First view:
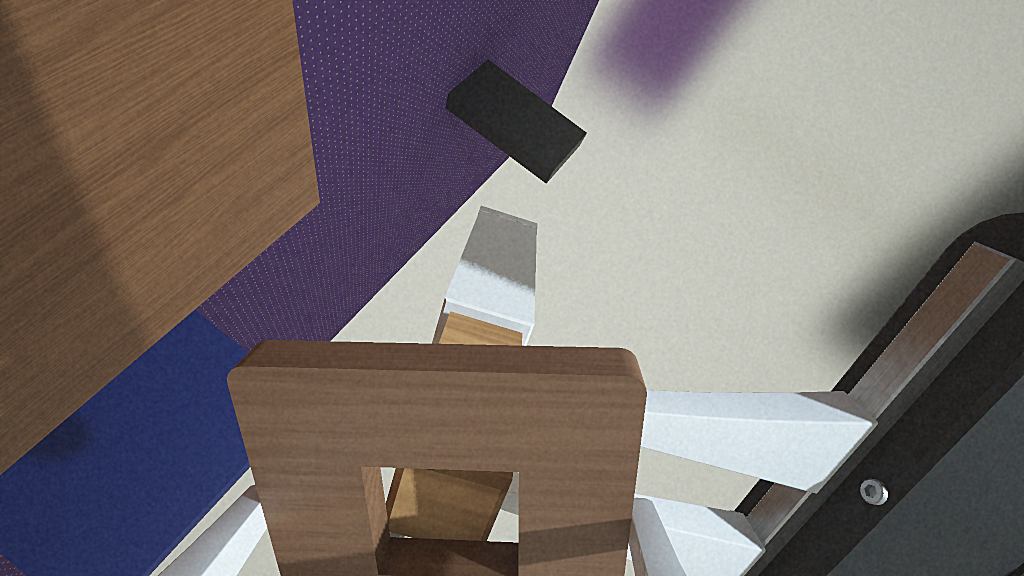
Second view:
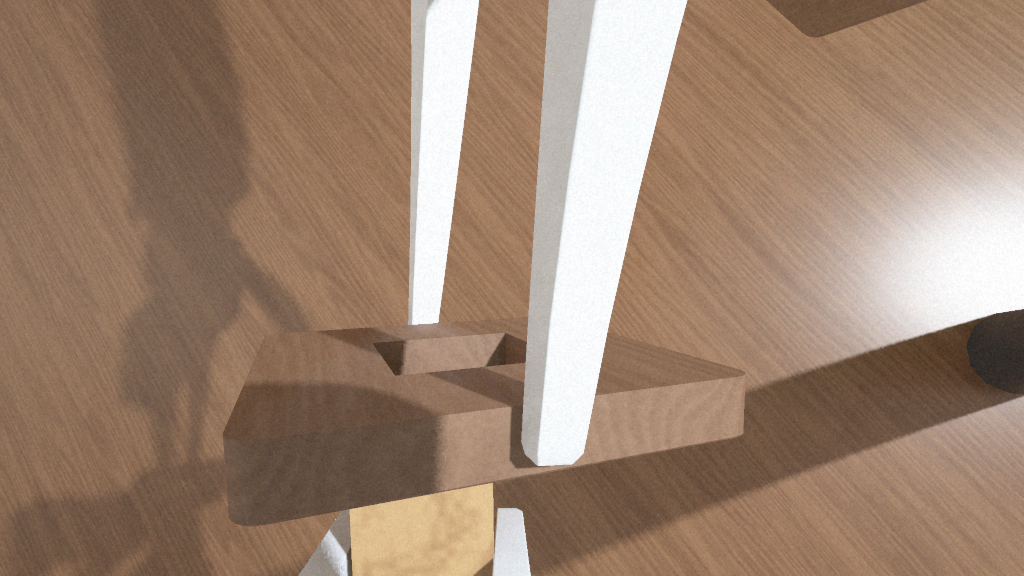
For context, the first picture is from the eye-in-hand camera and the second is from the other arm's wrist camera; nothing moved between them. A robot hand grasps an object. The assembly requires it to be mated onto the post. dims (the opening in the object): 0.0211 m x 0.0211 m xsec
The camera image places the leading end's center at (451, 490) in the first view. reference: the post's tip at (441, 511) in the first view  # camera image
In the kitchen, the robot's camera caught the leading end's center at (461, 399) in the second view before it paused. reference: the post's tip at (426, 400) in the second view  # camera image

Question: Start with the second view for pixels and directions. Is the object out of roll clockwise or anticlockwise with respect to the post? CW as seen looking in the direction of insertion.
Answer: anticlockwise
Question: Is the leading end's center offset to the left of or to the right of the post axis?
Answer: right
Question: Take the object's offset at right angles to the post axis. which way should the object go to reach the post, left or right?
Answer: left
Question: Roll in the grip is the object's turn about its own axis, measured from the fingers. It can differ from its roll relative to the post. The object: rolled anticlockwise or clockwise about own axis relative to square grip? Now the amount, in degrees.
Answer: 0°
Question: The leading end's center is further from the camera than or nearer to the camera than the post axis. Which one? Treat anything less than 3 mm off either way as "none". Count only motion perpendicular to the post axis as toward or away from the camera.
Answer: none
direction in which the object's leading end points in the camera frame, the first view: [0.06, -0.42, 0.91]
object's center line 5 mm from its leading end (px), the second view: (460, 363)
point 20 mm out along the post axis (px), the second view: (422, 255)
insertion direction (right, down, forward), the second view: [0.01, 0.99, 0.10]
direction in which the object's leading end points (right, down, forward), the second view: [0.01, 0.99, 0.10]
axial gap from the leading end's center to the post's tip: 0 mm
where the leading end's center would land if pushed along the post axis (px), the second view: (461, 400)
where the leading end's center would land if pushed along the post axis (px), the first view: (451, 489)
